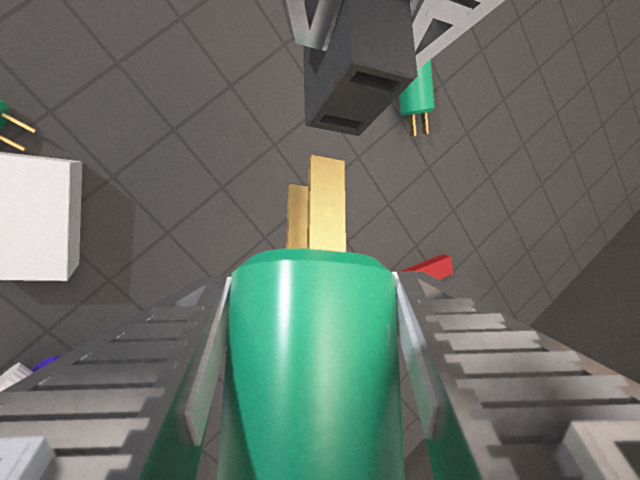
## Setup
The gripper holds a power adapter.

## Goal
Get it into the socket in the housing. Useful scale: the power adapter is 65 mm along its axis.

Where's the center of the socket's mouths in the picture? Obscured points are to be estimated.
(356, 105)

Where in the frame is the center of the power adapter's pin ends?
(314, 173)

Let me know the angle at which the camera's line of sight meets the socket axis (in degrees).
57 degrees

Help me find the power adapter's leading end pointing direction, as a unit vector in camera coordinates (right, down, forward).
[0.01, -0.96, 0.29]

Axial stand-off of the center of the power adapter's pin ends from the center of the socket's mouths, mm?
8.4 mm

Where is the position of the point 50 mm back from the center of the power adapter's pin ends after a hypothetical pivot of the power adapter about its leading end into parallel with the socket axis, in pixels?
(322, 459)

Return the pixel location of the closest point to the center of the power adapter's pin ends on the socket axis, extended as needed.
(358, 148)

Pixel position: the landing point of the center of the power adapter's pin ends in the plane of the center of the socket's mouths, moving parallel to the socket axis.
(313, 133)

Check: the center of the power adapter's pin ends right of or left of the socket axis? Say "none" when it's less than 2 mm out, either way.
Left

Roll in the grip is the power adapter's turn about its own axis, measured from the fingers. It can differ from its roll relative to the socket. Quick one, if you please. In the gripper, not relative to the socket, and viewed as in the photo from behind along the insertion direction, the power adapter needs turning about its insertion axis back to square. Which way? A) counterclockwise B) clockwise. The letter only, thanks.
A

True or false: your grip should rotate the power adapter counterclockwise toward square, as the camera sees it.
True

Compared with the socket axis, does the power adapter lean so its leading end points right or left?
Right

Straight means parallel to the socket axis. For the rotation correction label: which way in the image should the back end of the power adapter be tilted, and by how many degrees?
Right, 2°

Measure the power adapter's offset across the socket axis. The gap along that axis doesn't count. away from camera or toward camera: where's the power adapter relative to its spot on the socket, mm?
away from camera, 9.0 mm

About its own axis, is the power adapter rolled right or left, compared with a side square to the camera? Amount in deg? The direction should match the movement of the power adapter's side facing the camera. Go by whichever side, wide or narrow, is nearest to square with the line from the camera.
Right, 20 degrees

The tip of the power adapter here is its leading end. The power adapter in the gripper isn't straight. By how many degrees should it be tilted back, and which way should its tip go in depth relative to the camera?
2°, tip toward the camera

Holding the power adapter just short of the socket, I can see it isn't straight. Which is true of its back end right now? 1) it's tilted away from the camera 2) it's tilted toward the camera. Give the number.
2

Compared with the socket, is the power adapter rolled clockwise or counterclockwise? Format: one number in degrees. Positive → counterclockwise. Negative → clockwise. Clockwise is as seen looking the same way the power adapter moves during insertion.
+2

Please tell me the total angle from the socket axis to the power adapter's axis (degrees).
3 degrees
